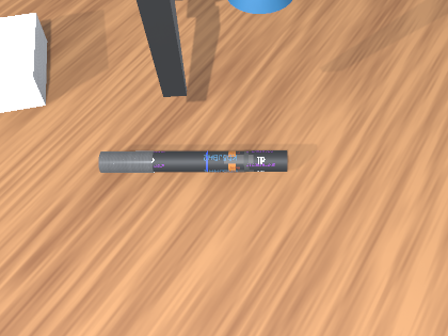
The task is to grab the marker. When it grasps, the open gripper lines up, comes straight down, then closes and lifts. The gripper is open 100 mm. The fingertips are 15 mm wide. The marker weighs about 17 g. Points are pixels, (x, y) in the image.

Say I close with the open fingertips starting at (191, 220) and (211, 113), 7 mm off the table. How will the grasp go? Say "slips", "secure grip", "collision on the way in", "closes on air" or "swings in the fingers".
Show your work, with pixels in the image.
Way in: clear.
The fingers overlap it by 9 mm from their tips.
Width at the pads: 16 mm
Once gripped, the pads press on it head-on.
Weight: about 17 g
Center of mass: (193, 161), 6 mm horizontally from the middle of where it's gripped
The pads can hold that.
Answer: secure grip
